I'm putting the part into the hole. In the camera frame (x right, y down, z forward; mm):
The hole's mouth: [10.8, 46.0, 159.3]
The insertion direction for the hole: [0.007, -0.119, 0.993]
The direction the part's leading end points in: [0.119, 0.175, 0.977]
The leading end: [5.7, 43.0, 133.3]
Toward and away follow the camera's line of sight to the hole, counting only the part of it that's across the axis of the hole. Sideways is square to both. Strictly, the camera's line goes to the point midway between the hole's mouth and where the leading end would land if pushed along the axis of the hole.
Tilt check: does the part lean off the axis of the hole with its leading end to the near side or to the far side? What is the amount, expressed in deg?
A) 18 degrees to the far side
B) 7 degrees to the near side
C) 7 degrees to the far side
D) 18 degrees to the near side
A
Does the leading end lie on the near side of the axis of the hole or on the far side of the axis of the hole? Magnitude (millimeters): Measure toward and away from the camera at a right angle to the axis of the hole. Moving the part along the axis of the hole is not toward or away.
near side, 6.6 mm
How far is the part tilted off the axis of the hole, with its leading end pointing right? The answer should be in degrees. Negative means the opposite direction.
4
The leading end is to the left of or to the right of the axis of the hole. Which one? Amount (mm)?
left, 4.2 mm
